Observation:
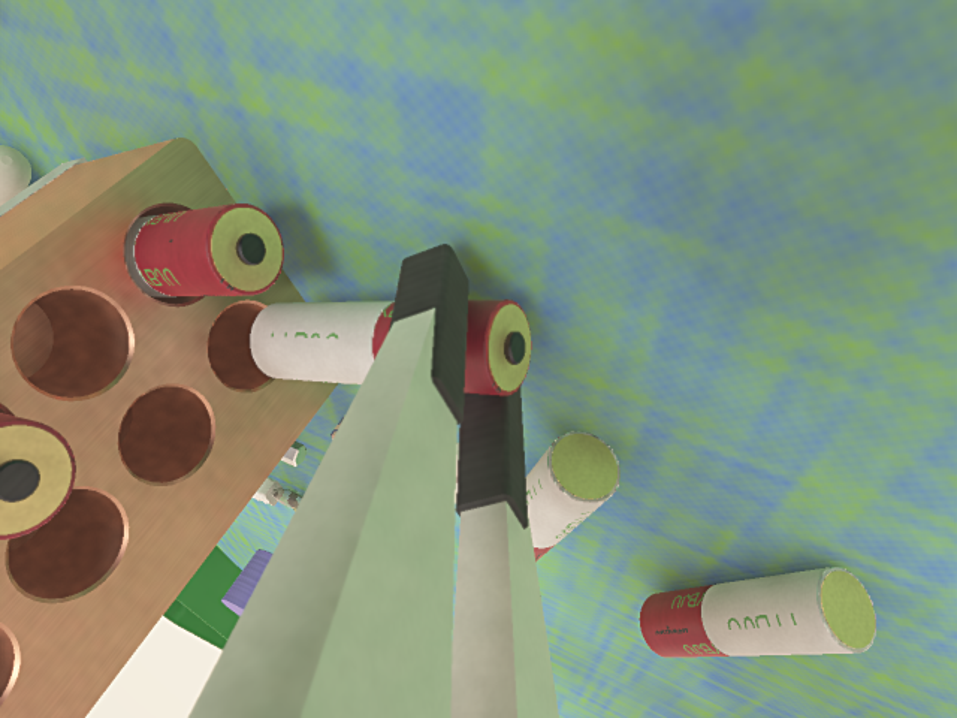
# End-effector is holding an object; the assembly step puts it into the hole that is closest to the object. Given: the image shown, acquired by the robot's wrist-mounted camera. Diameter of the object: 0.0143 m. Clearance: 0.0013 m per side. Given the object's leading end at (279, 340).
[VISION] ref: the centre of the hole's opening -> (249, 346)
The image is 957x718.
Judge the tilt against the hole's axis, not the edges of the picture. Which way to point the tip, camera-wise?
Away from the camera.
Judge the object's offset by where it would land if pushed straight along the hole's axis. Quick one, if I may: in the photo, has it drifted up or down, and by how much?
Up, 1 mm
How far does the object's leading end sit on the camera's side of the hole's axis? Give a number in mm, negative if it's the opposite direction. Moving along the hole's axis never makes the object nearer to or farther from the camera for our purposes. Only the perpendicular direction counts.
-1
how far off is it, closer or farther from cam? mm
farther, 1 mm
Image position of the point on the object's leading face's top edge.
(281, 303)
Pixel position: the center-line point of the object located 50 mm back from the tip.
(511, 347)
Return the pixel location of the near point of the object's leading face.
(248, 338)
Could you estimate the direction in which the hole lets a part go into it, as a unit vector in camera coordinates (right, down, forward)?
[-0.81, -0.04, 0.59]
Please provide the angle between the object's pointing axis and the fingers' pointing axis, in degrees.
65°
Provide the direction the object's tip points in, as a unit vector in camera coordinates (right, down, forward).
[-0.84, -0.03, 0.54]
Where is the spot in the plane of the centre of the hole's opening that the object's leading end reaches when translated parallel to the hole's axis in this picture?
(255, 339)
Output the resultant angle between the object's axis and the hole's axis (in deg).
3°
